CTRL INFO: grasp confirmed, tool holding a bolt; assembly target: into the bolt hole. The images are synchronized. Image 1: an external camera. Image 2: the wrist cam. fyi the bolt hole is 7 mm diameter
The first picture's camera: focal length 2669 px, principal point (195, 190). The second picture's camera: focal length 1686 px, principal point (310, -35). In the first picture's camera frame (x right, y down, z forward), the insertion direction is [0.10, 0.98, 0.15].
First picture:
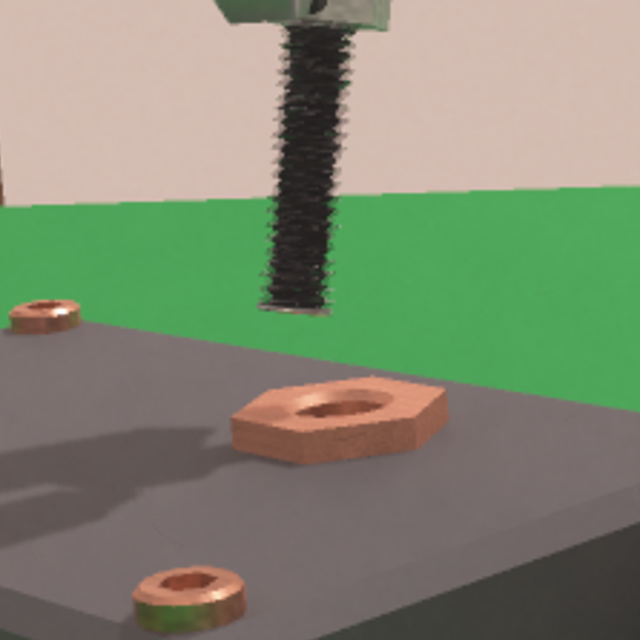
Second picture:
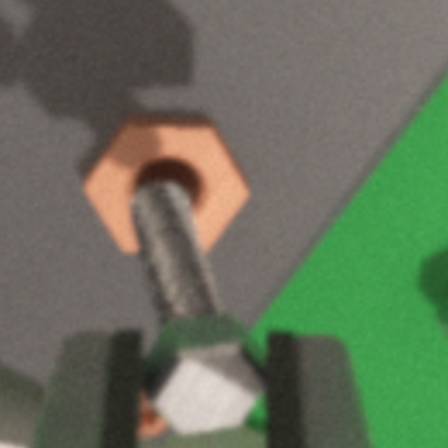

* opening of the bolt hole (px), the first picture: (338, 403)
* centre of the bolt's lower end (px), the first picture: (294, 312)
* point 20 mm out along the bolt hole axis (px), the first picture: (314, 140)
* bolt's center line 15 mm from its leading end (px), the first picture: (311, 112)
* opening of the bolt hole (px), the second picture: (166, 191)
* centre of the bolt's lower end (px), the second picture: (158, 204)
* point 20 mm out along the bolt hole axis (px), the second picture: (158, 303)
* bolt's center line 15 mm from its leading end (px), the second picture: (186, 306)
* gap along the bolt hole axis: 7 mm
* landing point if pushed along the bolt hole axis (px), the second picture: (160, 168)
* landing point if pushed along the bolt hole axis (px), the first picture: (303, 405)
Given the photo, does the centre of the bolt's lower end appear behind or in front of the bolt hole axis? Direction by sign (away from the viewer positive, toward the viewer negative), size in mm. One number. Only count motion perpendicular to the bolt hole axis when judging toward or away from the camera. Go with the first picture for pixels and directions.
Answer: 0
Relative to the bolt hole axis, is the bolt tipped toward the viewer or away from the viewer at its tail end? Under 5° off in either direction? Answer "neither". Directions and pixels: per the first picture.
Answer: away
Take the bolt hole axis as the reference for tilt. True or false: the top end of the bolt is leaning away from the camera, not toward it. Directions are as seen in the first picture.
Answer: True
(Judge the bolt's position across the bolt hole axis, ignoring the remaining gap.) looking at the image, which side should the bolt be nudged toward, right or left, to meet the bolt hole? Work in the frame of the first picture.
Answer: right
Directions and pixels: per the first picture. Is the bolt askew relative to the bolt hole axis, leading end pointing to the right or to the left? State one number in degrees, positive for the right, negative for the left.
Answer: -10.3
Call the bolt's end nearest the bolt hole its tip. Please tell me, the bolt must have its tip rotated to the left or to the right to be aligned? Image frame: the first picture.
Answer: To the right.
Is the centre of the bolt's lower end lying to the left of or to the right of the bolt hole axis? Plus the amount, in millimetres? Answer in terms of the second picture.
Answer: 1 mm left
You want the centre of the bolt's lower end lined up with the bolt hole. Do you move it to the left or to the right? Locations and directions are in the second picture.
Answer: right
